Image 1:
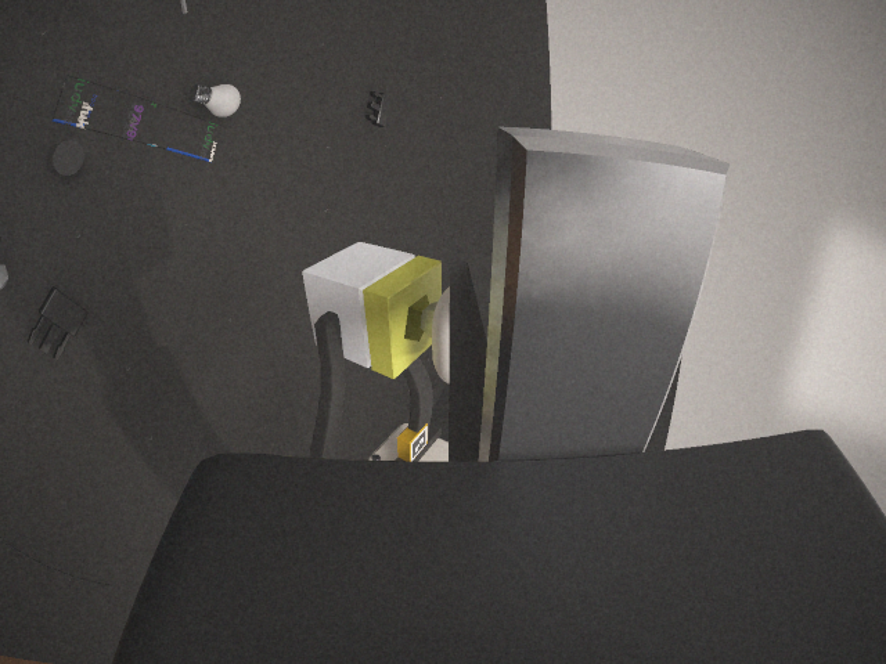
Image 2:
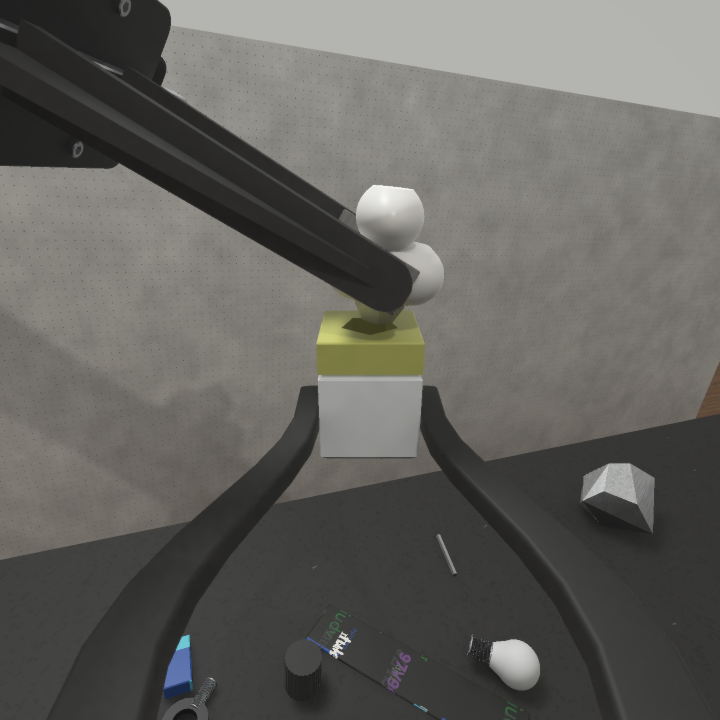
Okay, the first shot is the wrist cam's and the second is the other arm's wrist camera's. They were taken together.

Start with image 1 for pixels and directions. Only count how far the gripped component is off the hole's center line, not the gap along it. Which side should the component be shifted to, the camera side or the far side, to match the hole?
The camera side, 1.7 mm.
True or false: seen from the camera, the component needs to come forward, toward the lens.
True
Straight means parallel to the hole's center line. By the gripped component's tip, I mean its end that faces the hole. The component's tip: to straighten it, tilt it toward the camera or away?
Away, by 3.9°.
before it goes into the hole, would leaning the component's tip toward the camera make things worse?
yes
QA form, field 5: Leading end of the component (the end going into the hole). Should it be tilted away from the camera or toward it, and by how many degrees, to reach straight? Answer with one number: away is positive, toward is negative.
3.9°
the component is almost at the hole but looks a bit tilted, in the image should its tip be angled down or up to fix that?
its tip should be angled up.
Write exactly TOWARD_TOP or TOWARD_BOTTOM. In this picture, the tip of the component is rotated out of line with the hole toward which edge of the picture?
TOWARD_BOTTOM
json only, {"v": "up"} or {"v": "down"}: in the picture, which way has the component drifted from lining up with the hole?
{"v": "up"}
